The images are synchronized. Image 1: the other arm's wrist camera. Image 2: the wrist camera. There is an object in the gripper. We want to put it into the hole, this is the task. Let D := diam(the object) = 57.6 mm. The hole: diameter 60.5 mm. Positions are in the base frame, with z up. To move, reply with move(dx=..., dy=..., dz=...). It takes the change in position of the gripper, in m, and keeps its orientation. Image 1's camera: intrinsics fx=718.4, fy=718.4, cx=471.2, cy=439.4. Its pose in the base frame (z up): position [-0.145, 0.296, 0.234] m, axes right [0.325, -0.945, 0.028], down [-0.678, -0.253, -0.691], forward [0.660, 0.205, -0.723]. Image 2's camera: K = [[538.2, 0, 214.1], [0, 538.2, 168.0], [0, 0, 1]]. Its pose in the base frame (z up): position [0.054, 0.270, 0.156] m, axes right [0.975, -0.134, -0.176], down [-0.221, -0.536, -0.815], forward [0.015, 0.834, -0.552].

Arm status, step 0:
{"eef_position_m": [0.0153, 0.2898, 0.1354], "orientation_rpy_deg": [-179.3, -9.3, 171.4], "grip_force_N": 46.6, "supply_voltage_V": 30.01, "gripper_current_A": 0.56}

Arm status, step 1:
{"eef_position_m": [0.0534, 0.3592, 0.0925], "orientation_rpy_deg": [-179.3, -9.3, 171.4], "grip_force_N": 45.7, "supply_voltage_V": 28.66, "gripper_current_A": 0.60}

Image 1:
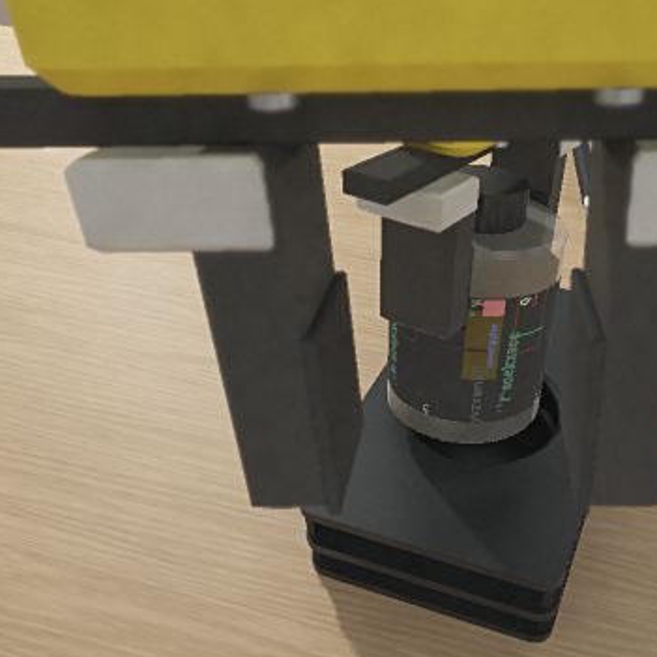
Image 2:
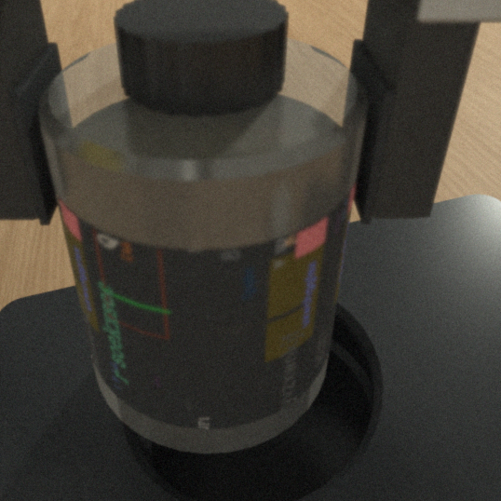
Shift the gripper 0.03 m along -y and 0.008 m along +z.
move(dx=0.0000, dy=-0.0300, dz=0.0080)
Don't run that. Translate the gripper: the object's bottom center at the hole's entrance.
move(dx=0.0074, dy=-0.0064, dz=-0.0062)
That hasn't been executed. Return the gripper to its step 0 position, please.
move(dx=-0.0381, dy=-0.0694, dz=0.0429)
